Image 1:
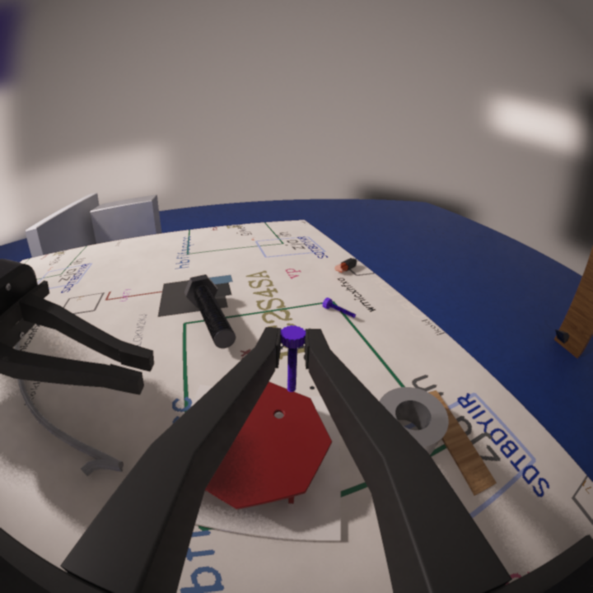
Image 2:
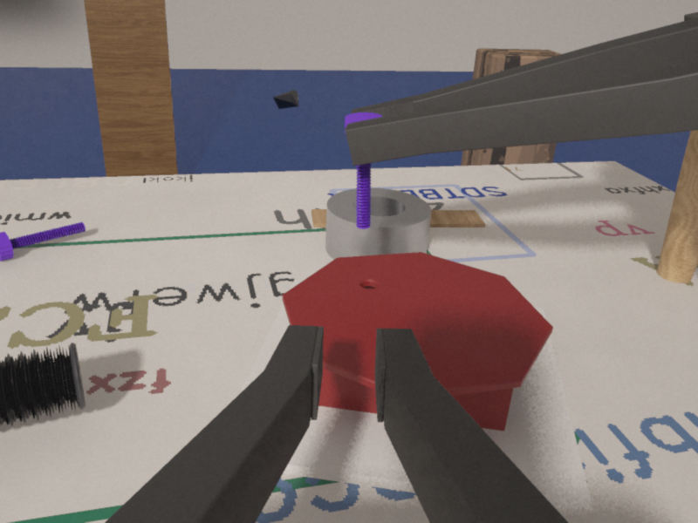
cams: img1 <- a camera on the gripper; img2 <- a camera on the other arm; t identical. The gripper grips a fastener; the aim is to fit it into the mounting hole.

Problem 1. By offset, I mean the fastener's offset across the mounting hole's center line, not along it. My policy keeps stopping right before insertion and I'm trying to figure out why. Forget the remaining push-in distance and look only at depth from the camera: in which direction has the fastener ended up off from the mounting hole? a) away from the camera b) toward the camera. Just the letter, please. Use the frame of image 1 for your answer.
a

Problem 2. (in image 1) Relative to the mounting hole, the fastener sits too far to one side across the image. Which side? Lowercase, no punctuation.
right

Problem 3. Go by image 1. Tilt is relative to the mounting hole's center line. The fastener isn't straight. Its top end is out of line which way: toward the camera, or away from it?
away

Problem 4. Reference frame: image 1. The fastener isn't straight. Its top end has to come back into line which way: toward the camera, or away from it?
toward
